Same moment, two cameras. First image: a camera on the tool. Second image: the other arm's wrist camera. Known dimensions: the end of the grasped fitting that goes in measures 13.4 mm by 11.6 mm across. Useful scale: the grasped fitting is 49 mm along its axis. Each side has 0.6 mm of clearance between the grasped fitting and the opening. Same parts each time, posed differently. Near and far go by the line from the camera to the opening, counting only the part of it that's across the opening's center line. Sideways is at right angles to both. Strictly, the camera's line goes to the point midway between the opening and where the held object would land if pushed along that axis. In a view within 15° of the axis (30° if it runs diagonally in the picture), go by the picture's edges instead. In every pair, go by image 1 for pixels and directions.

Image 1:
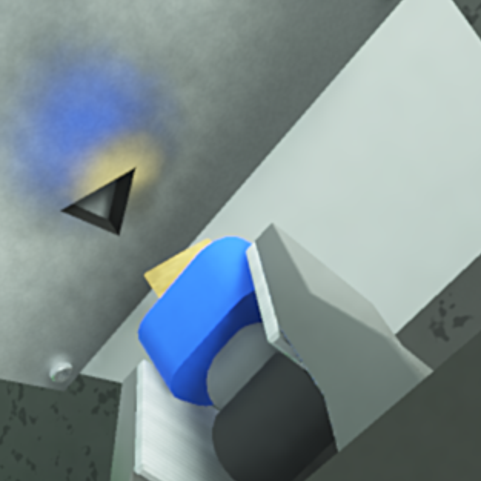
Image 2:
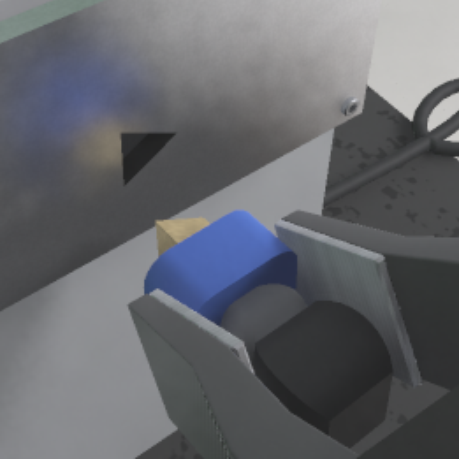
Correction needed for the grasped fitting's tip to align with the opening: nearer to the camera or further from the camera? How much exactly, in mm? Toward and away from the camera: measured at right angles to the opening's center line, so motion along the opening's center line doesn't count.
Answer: 13 mm nearer

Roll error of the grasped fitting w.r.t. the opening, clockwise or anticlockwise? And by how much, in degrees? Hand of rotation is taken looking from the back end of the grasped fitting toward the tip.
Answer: 0°

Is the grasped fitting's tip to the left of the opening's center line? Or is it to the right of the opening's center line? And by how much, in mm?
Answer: 4 mm right

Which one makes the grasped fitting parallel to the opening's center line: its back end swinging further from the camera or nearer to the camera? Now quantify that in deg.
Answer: 4° further

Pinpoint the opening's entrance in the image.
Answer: [105, 205]

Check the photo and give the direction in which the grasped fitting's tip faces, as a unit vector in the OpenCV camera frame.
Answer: [-0.42, -0.68, 0.60]

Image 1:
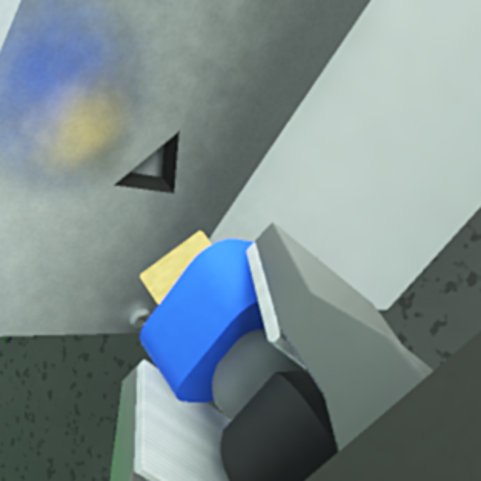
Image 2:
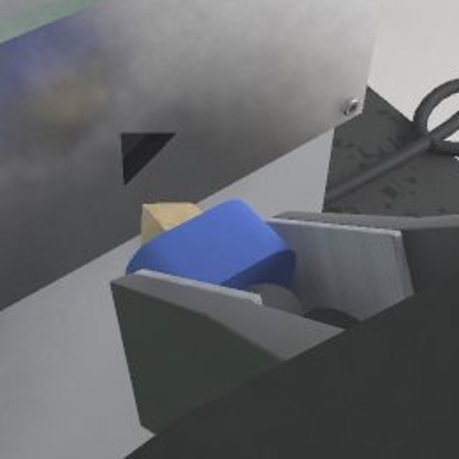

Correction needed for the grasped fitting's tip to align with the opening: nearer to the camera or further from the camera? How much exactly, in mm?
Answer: 3 mm nearer

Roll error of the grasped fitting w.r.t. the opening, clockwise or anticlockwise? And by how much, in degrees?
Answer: 4° clockwise

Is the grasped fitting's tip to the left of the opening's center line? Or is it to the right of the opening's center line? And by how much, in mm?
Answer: 7 mm left

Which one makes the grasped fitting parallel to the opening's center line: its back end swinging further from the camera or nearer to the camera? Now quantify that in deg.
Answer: 0°

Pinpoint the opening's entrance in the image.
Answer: [156, 170]

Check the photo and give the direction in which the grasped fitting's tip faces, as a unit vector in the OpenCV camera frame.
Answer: [-0.47, -0.74, 0.47]

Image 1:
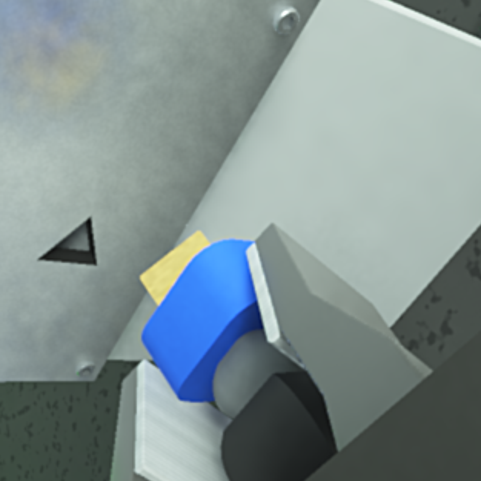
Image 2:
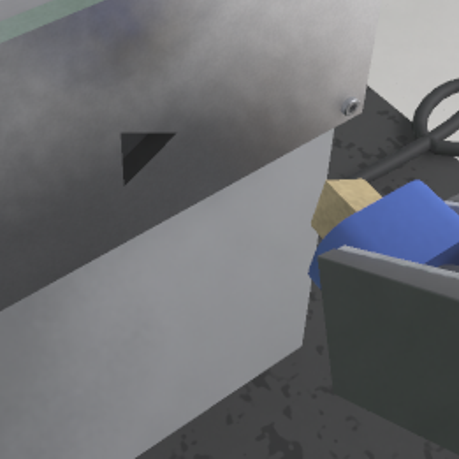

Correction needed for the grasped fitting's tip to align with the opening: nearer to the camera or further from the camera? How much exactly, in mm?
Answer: 16 mm further

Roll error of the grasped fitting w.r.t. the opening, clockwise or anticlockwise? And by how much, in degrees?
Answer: 3° clockwise

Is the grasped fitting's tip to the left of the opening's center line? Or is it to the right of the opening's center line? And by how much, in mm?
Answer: 16 mm right

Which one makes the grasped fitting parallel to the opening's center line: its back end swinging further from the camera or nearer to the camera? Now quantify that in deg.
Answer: 5° nearer

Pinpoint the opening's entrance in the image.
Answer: [75, 247]

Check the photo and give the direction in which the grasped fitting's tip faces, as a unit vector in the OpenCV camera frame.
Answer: [-0.47, -0.74, 0.47]

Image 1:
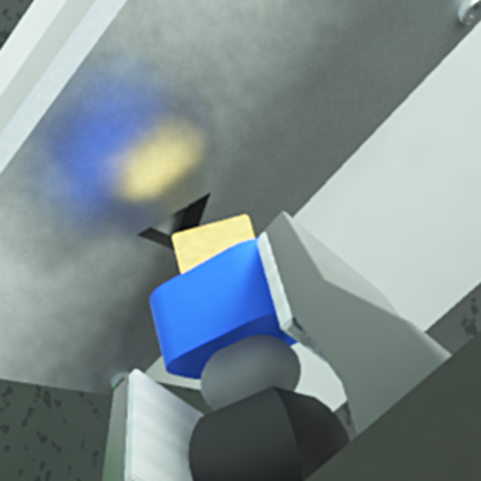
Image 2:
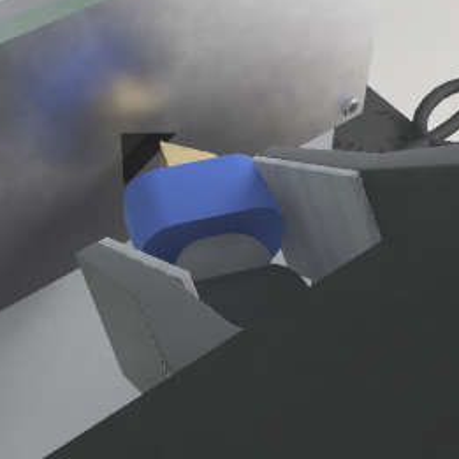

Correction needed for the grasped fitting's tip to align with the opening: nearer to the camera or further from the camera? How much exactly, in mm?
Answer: 2 mm further

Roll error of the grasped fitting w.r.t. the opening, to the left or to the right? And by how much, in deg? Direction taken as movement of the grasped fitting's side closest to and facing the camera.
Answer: 1° right

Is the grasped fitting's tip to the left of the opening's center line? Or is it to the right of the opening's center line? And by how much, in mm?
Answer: 4 mm right

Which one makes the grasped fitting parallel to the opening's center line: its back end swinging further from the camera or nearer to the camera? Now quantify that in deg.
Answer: 6° nearer

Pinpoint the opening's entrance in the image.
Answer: [178, 228]

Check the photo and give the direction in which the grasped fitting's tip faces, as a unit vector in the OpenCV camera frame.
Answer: [-0.21, -0.92, 0.35]
